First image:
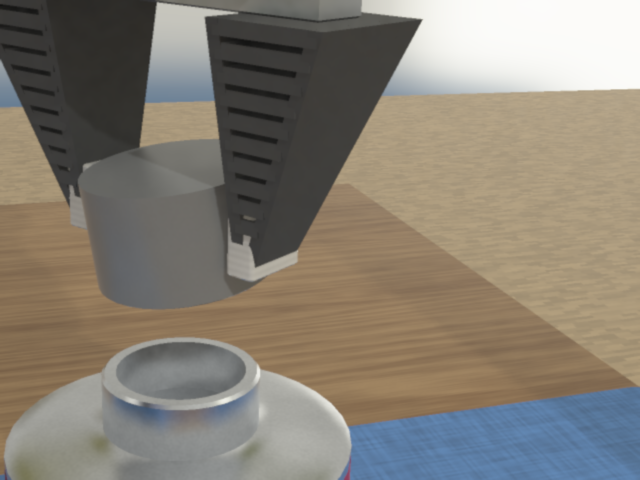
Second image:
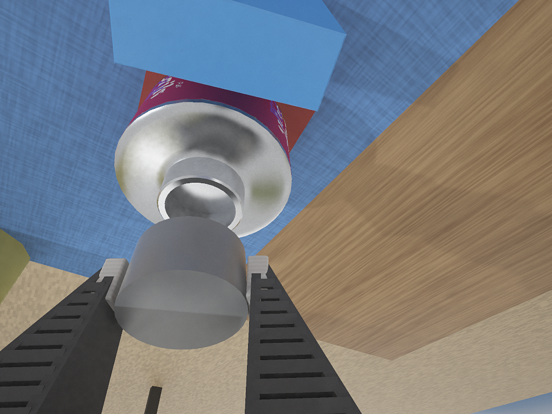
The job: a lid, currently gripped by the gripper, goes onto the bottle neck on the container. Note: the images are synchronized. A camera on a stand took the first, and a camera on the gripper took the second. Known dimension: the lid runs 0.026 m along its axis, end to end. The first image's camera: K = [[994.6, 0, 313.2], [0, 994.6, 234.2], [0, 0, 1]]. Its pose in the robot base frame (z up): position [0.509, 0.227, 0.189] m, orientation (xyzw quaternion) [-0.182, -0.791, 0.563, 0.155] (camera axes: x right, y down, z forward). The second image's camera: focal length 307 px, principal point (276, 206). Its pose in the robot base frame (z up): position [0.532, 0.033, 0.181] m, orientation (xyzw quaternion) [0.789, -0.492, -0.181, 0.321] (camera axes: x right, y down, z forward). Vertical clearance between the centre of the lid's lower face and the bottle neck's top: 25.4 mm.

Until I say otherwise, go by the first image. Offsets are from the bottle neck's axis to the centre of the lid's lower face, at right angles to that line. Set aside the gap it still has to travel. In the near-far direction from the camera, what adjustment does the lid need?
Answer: Move it nearer the camera.
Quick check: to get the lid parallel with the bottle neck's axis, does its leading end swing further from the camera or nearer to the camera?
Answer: Nearer
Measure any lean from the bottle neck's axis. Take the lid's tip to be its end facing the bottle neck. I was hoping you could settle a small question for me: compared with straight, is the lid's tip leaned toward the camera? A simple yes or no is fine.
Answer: No
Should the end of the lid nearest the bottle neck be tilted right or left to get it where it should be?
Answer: left
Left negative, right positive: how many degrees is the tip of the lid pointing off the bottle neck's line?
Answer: 8.3°
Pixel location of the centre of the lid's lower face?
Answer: (188, 270)
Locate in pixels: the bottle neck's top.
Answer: (181, 369)
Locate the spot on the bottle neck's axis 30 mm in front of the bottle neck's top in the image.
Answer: (181, 254)
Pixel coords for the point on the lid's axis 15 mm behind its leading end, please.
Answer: (178, 211)
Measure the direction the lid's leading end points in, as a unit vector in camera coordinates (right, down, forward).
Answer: [0.10, 0.92, 0.37]
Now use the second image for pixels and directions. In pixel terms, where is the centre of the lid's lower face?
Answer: (192, 258)
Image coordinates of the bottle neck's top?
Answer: (200, 210)
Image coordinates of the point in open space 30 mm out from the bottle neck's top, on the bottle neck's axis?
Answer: (189, 263)
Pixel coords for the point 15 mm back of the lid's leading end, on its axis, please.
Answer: (187, 287)
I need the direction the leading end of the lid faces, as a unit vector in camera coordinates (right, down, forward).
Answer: [-0.11, -0.58, 0.81]
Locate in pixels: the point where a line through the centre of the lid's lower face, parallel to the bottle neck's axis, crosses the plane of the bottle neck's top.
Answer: (201, 213)
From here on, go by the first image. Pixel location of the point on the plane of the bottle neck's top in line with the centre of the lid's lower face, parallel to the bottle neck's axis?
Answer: (187, 365)
